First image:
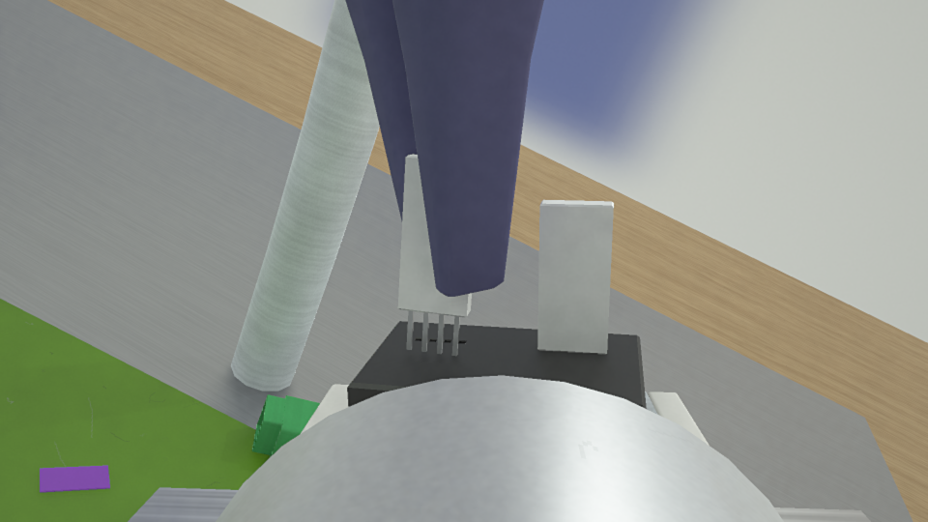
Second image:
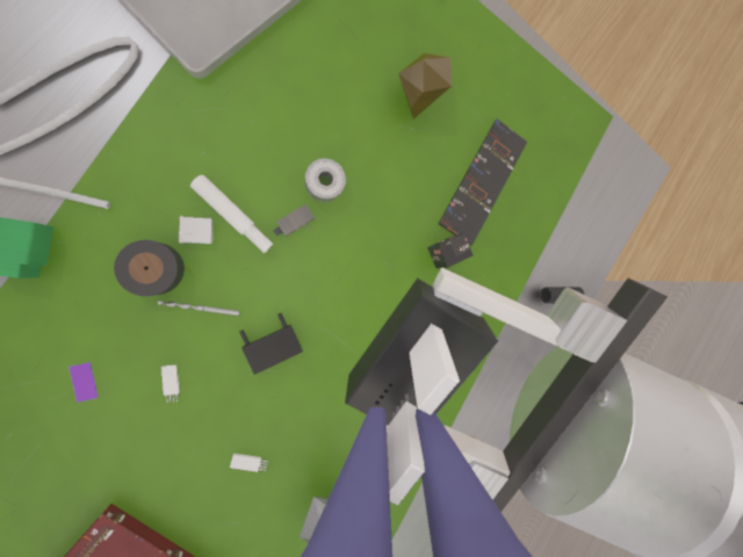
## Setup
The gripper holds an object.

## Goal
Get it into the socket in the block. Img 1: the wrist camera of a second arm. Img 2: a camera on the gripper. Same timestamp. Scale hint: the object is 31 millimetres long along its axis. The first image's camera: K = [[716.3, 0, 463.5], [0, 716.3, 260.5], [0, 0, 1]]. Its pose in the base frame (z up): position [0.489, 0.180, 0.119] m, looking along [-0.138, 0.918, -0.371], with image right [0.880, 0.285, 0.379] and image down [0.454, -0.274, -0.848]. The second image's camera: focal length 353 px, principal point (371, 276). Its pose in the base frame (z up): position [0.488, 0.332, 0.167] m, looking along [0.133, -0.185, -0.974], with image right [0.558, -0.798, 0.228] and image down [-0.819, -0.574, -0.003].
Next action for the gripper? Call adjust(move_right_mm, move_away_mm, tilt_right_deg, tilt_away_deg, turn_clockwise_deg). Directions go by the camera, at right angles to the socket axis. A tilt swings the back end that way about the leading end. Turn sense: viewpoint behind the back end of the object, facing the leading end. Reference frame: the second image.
adjust(-4.9, -3.4, 1, 6, 1)

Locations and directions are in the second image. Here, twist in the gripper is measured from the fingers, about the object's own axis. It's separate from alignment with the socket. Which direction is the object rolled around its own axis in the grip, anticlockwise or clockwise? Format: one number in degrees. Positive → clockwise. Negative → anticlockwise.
+31
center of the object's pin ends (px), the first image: (431, 352)
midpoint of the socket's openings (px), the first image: (440, 340)
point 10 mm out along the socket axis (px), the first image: (438, 284)
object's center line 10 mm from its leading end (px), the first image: (435, 292)
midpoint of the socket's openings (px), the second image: (383, 394)
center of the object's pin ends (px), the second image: (400, 404)
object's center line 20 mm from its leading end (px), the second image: (402, 449)
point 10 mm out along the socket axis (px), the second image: (384, 417)
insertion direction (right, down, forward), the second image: [0.02, -0.33, 0.94]
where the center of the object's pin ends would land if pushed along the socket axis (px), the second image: (400, 402)
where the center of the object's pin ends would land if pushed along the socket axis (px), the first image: (431, 354)

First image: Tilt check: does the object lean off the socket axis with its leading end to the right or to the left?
left

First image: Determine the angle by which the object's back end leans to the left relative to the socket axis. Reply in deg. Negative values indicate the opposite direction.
-5
